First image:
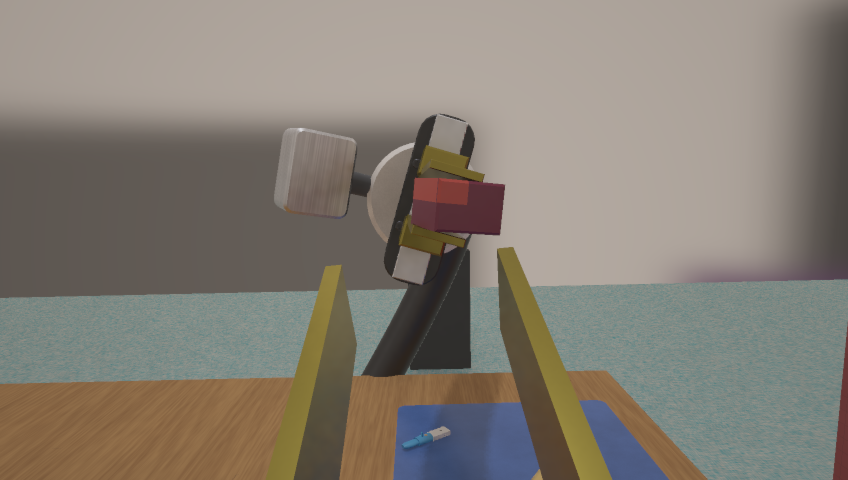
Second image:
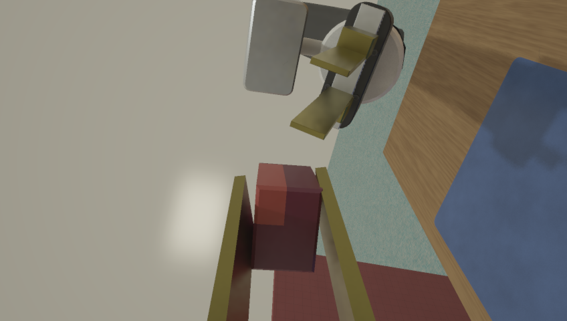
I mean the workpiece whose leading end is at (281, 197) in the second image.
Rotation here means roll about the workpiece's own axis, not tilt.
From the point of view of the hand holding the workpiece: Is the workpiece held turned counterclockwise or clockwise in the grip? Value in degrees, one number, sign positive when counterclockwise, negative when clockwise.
-11
